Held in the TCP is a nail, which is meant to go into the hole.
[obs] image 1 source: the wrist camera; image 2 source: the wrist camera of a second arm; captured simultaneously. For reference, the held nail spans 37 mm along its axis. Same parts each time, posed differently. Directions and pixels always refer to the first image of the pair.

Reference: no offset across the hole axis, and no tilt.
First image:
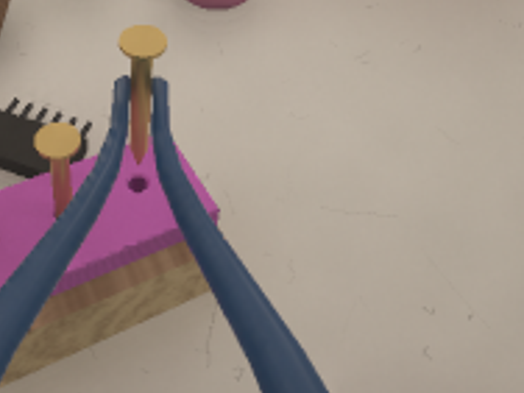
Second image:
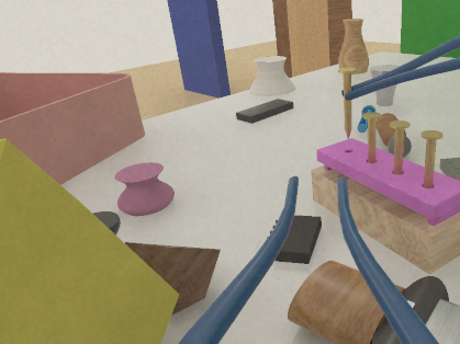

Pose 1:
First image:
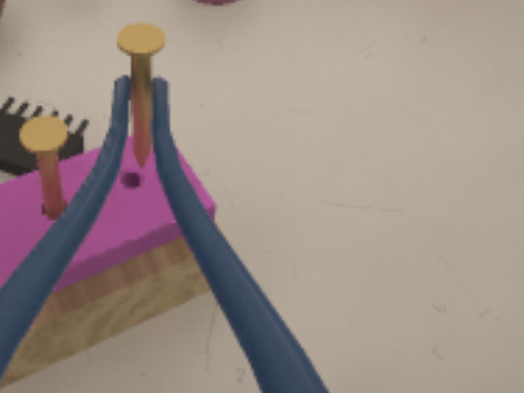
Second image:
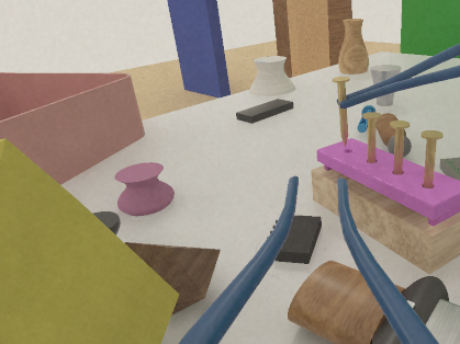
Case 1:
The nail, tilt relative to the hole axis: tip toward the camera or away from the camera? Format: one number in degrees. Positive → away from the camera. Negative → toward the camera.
-2.3
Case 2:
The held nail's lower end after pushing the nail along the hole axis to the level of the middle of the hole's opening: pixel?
[141, 173]
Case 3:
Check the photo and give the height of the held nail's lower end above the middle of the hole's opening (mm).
2.1 mm
